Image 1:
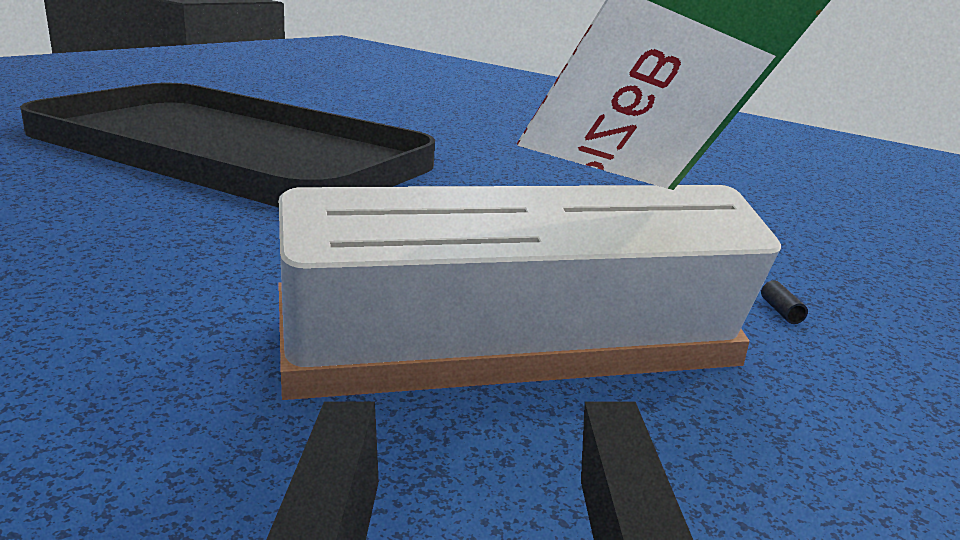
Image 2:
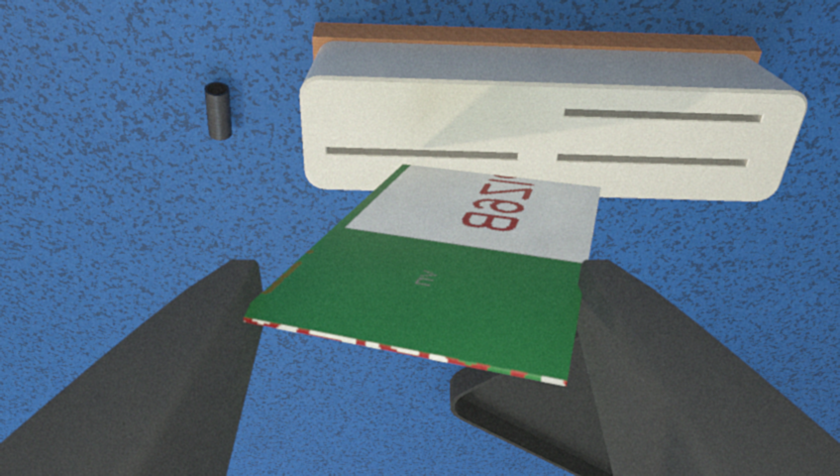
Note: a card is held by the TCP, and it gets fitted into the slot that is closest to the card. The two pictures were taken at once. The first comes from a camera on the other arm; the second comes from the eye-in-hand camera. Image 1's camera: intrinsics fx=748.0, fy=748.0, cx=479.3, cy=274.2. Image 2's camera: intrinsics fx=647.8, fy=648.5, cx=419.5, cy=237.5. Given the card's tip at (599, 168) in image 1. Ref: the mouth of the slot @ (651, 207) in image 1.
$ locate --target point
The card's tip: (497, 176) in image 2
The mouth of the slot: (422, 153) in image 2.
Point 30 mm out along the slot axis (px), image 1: (683, 116)
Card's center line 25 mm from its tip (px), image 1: (652, 96)
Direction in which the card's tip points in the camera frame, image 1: [-0.45, 0.66, 0.61]
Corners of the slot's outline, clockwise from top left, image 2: (326, 147), (517, 153), (516, 159), (327, 154)
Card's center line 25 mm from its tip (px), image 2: (477, 209)
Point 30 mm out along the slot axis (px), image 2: (422, 203)
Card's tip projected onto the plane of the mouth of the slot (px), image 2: (492, 155)
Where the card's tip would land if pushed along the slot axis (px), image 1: (588, 209)
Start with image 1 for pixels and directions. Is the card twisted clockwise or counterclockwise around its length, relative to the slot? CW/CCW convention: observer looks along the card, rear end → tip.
Counterclockwise
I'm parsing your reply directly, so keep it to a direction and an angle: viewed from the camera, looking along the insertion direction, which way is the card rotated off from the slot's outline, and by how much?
counterclockwise 2°
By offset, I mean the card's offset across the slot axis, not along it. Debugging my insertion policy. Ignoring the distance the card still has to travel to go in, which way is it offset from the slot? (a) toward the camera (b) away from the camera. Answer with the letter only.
a
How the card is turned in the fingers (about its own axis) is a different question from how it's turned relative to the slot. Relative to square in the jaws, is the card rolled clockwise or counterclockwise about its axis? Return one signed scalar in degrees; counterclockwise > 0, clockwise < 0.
-1
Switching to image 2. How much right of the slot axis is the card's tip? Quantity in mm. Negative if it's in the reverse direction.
20.1
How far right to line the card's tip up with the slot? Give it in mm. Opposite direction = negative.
-20.1
